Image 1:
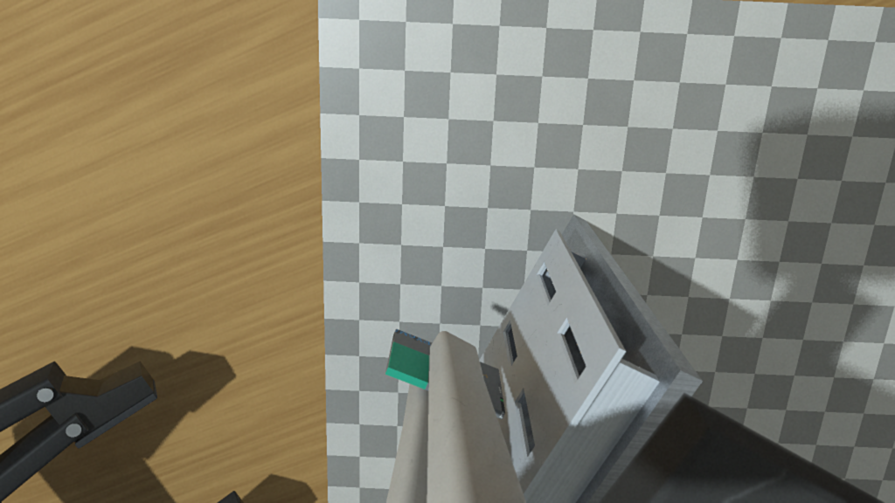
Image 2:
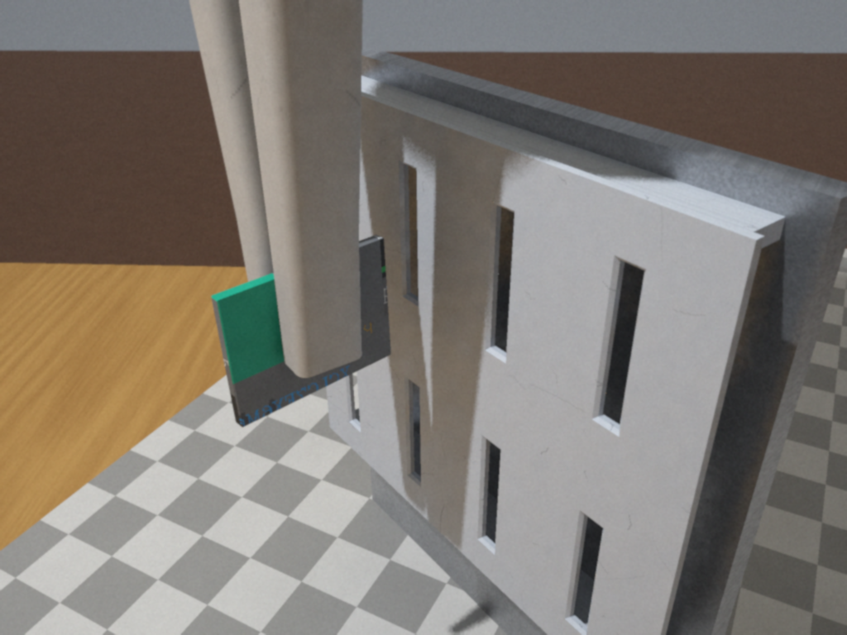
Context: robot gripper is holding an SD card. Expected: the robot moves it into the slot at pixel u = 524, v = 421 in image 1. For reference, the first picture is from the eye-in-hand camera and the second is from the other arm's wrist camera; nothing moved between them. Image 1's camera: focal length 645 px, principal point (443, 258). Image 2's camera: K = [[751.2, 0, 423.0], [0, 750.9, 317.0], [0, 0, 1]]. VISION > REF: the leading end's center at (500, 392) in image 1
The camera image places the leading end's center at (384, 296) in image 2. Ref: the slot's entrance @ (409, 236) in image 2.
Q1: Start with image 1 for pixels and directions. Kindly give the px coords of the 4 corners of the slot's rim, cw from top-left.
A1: (522, 390), (533, 446), (525, 458), (515, 401)
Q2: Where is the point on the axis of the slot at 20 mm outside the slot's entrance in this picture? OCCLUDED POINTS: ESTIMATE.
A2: (454, 390)
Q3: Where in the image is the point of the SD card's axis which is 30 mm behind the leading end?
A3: (397, 352)
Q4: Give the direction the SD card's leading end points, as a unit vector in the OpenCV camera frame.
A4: [0.92, 0.38, 0.11]
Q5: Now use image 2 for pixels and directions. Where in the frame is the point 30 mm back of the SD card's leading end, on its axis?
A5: (237, 360)
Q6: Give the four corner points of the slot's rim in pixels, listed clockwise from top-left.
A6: (400, 164), (414, 170), (416, 302), (404, 294)
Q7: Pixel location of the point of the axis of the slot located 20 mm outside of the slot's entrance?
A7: (312, 268)
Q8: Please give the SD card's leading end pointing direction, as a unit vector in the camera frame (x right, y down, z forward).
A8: [0.75, -0.35, 0.56]
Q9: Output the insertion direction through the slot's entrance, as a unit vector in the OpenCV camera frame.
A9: [0.79, -0.32, 0.52]
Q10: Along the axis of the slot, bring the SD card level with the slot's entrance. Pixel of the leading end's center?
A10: (410, 286)
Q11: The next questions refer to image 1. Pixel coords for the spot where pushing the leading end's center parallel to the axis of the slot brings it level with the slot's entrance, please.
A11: (519, 401)
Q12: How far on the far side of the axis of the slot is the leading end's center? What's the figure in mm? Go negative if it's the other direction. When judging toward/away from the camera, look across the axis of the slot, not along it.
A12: 9.2
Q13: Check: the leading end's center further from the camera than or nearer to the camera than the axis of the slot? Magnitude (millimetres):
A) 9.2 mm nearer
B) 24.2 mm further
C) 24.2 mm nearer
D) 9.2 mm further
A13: D
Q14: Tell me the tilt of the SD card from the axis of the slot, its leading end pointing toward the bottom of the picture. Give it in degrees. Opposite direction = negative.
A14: -3
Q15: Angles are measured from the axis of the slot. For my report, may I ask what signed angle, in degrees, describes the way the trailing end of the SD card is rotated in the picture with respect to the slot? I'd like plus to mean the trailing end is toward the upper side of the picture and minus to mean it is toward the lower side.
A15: -3°
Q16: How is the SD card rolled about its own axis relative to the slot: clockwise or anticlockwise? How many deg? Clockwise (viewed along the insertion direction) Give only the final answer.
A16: Anticlockwise, 2°
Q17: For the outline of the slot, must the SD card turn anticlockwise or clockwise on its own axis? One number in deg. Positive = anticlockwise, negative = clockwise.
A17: -2
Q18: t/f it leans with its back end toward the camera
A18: false
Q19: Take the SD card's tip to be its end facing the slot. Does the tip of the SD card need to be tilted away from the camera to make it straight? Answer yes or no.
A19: yes
